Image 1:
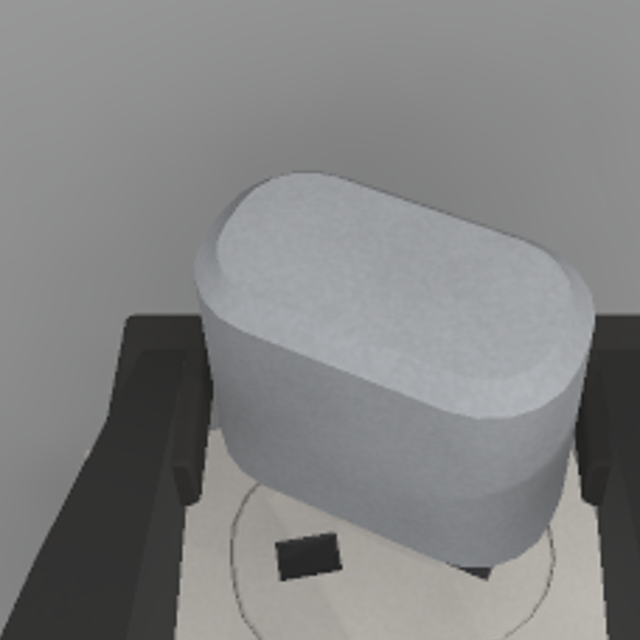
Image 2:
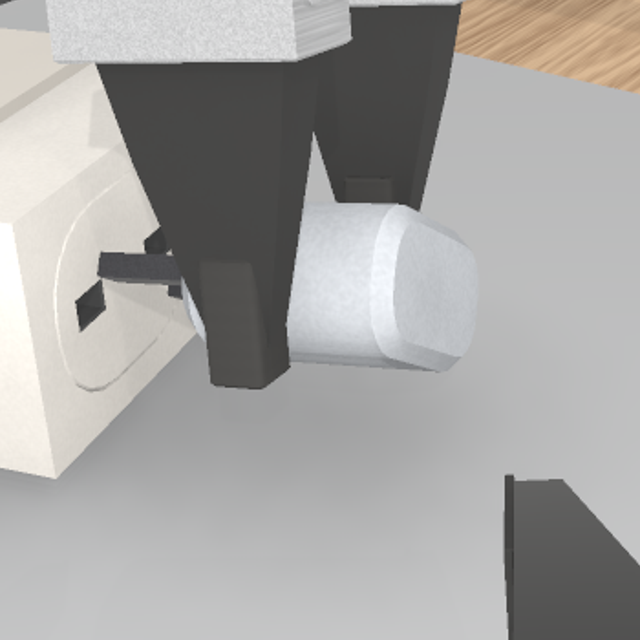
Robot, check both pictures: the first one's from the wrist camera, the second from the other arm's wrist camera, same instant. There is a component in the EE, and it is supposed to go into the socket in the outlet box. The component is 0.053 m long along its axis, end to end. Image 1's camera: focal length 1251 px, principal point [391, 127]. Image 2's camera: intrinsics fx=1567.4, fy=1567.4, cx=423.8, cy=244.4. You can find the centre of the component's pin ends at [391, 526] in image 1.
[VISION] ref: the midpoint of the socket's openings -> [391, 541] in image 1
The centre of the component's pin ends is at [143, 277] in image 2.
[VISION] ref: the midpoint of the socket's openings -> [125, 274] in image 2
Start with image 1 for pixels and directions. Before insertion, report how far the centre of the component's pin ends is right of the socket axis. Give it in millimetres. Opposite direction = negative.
+0.1
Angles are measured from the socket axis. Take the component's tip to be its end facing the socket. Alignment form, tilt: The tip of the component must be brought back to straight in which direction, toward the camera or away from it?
The tip must be brought back 6° toward the camera.
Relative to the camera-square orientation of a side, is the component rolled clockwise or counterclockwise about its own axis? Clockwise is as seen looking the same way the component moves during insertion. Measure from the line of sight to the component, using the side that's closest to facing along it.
Clockwise
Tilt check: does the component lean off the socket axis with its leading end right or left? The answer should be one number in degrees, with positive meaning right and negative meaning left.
-1
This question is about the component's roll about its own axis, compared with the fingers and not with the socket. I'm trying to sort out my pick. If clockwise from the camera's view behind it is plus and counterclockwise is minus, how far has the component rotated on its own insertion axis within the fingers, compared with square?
25°
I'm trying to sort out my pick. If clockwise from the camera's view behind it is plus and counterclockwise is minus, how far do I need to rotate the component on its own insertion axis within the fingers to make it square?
-25°
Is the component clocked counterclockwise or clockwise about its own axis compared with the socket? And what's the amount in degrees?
36° clockwise
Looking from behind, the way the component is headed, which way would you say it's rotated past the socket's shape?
Clockwise.
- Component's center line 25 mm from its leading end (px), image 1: [391, 420]
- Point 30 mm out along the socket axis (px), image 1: [386, 394]
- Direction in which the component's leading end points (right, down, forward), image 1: [0.00, 0.72, 0.70]
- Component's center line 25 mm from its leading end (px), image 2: [277, 284]
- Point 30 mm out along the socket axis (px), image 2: [288, 299]
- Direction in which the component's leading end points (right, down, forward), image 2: [-0.93, -0.03, 0.37]
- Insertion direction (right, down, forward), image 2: [-0.94, -0.13, 0.32]
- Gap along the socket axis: 3.5 mm
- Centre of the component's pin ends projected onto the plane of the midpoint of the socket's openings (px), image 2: [124, 274]
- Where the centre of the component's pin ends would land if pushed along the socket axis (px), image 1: [391, 541]
